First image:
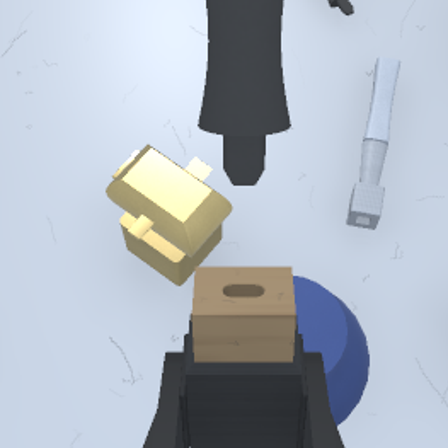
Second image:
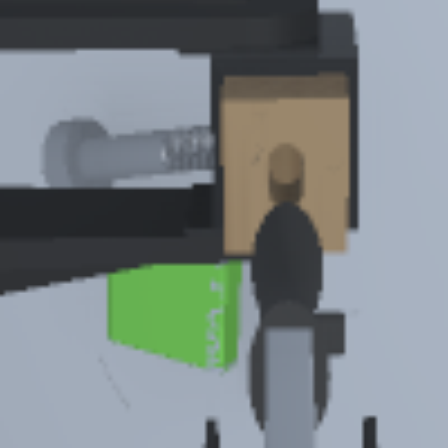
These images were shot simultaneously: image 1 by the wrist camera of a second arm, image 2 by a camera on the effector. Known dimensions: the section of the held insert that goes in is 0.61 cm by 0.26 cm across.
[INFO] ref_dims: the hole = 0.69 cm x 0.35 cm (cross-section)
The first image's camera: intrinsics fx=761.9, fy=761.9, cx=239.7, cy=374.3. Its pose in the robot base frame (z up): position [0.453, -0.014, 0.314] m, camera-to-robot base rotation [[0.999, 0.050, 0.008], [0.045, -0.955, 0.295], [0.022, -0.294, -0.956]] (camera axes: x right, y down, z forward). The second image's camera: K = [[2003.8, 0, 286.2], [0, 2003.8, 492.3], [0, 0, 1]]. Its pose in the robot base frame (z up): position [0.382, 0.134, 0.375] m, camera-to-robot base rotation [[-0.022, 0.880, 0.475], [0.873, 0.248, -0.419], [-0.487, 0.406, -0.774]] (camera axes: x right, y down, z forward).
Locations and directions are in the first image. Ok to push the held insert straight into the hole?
Yes. It's lined up and straight, so slide it straight in.
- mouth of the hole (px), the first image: (243, 290)
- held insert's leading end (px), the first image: (244, 183)
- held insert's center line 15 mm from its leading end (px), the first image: (244, 83)
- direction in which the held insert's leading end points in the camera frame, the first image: [0.00, 0.73, 0.69]
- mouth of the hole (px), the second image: (285, 177)
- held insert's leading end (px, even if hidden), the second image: (286, 238)
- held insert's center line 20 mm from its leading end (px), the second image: (288, 312)
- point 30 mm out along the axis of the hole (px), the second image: (287, 274)
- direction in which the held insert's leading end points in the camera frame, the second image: [-0.01, -0.44, 0.90]
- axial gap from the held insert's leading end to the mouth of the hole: 19.8 mm
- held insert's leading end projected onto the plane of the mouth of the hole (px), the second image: (285, 177)
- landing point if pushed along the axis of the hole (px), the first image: (243, 290)
